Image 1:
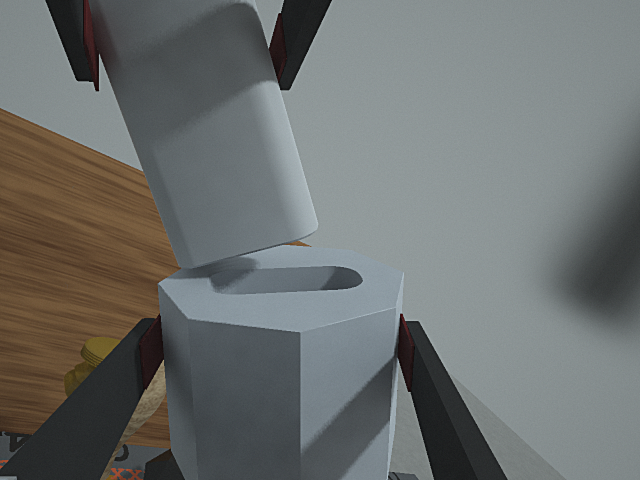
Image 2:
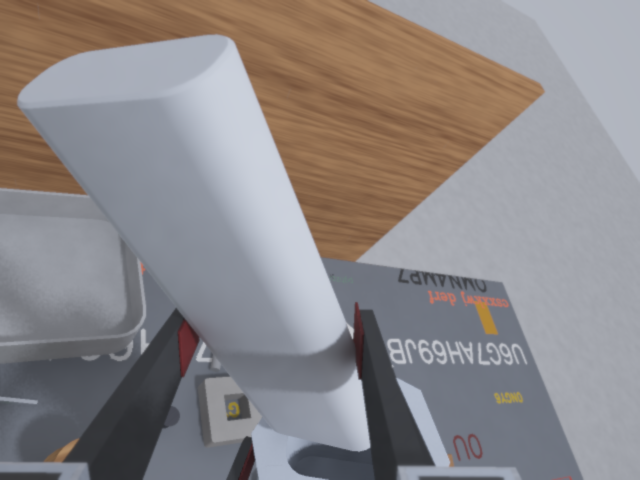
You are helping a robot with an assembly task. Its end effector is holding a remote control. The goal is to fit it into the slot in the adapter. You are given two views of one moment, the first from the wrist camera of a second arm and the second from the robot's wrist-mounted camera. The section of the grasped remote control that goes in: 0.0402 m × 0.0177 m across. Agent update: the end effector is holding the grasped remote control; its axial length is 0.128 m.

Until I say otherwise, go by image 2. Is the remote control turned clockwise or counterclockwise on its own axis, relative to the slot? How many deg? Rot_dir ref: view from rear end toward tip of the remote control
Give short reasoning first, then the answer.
Across its tip, its midline runs from (316, 440) to (331, 394)
Matched to the slot, that would run from (320, 441) to (327, 394)
So it's rolled about 10° clockwise
Answer: Clockwise, 10°

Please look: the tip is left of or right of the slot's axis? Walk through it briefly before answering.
Tip at (323, 417), slot at (348, 451)
Gap along the axis ≈ 7.6 mm
Pushed straight in, it lands at (323, 425)
Its miss has a component of 26.5 px left
Scale that way ≈ 2.92 px/mm
Offset = 26.5 / 2.92 = 9.1 mm
Answer: Left

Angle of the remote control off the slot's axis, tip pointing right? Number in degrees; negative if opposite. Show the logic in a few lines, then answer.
Tip at (323, 417)
50 mm back along its center line: (276, 336)
If it were straight, that would be at (325, 344)
The difference has a component of 51.2 px left
At about 3.76 px/mm, that's 51.2 / 3.76 = 13.6 mm
Its rear end leans asin(13.6 / 50) = 16° that way, so its tip points right
Answer: +16

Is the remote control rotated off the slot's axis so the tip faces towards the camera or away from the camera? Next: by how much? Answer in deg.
Towards, 2°

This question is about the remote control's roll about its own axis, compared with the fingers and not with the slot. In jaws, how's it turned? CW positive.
+19°

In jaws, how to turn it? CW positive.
-19°

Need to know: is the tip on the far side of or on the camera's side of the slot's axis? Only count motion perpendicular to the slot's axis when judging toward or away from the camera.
Far side

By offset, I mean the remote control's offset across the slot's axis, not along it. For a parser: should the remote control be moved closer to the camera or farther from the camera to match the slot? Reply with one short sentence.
It should be moved closer to the camera.
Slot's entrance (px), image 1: (285, 279)
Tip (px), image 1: (249, 245)
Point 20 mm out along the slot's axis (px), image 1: (285, 207)
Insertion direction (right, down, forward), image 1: [-0.01, 0.96, 0.27]
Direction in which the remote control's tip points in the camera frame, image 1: [0.26, 0.93, 0.27]
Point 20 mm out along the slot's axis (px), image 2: (351, 430)
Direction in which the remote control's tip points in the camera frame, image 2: [0.26, 0.68, 0.69]
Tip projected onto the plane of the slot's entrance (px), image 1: (250, 271)
